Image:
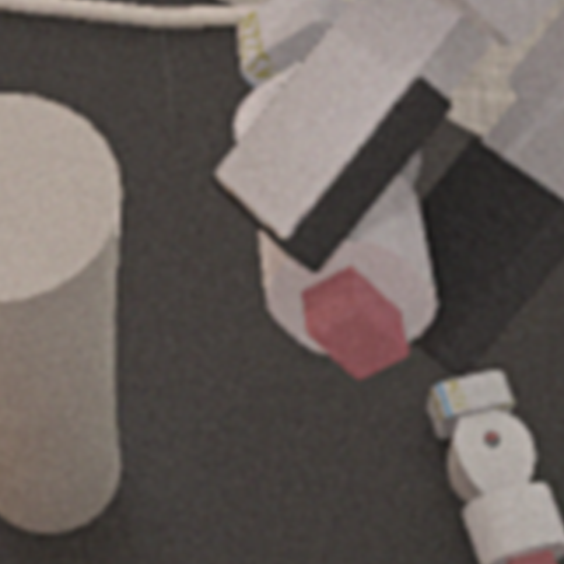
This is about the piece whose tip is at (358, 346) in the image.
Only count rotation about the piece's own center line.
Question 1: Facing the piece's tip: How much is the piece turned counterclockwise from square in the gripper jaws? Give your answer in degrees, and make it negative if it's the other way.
-6

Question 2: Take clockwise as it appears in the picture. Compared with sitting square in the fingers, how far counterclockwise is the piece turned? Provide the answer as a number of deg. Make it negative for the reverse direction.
-6

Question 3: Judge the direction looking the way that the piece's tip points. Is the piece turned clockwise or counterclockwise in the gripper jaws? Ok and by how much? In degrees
Counterclockwise, 6°

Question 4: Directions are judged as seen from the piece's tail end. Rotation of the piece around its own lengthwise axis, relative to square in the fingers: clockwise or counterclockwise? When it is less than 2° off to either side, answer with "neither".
Counterclockwise
